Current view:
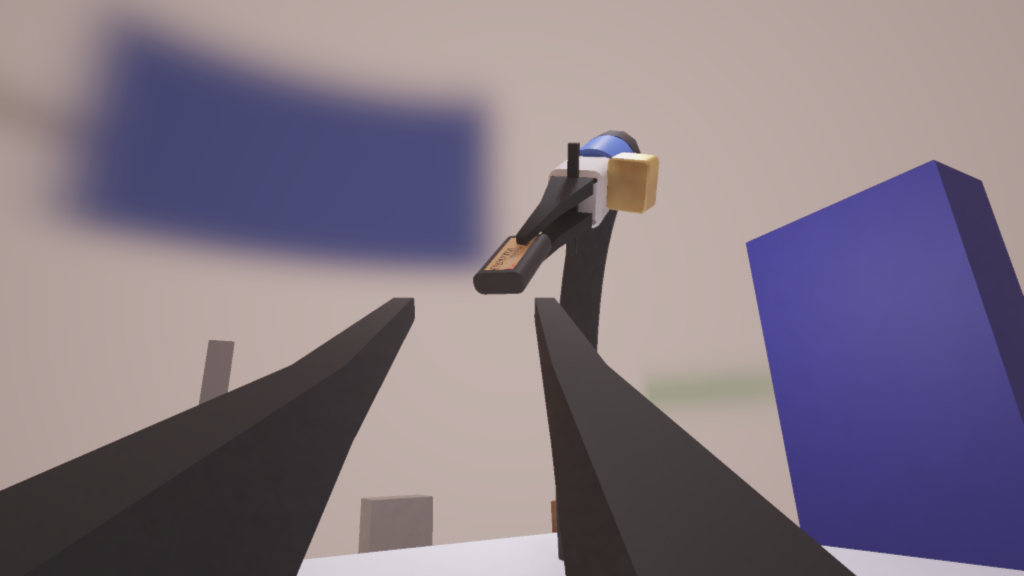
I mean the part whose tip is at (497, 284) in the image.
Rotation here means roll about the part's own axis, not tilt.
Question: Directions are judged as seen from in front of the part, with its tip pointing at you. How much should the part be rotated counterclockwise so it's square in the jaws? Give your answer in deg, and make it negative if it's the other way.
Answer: -9.4
